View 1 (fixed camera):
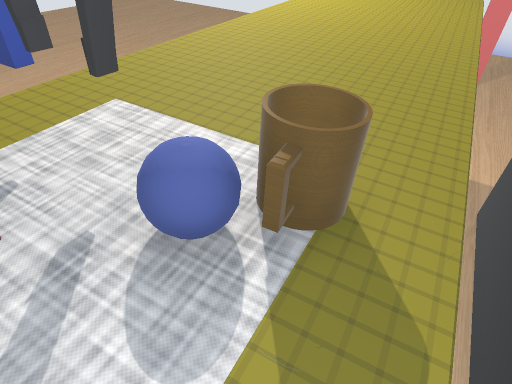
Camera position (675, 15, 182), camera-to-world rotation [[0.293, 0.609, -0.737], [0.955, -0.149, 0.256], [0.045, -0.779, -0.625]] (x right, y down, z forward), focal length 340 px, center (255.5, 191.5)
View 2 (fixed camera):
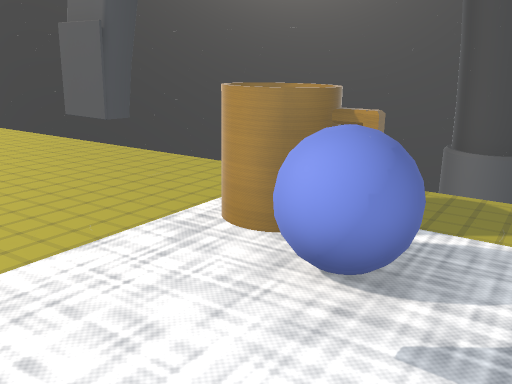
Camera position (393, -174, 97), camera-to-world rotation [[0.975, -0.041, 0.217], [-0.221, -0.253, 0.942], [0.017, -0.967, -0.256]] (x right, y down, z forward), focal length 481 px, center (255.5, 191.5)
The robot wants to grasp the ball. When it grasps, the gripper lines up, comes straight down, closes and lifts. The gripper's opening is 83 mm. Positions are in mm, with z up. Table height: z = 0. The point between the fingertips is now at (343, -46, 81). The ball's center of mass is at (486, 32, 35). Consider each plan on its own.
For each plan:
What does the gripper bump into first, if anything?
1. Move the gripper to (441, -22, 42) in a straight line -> The ball
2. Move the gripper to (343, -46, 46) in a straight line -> Nothing
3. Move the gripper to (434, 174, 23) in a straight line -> The mug
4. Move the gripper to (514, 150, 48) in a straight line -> The mug
